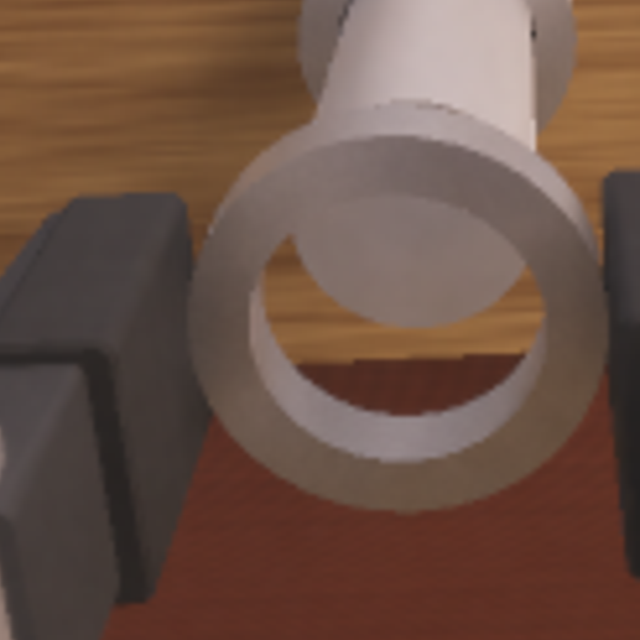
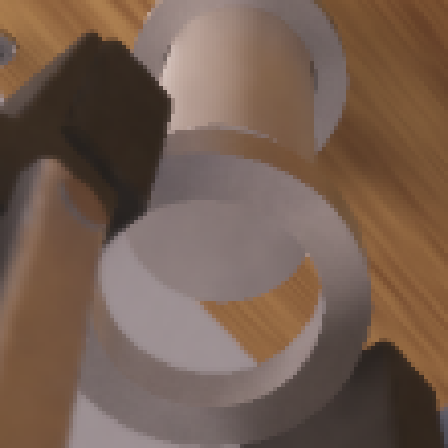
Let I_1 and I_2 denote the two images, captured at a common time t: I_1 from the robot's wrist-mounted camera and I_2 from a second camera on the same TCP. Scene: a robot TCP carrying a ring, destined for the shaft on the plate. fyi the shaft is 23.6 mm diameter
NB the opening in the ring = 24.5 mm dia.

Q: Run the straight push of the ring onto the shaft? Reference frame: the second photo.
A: Yes. It's lined up and straight, so guide it straight on.
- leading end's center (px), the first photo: (403, 292)
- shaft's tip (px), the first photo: (413, 217)
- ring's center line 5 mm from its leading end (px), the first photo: (400, 318)
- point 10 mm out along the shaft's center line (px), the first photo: (407, 262)
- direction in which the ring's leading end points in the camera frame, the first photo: [-0.01, -0.39, 0.92]
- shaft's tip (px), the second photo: (220, 216)
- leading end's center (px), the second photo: (211, 275)
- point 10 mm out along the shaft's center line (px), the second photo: (215, 250)
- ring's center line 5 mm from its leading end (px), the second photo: (208, 296)
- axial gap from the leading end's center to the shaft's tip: 0.016 m
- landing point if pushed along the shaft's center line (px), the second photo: (219, 216)
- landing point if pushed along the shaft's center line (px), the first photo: (414, 216)
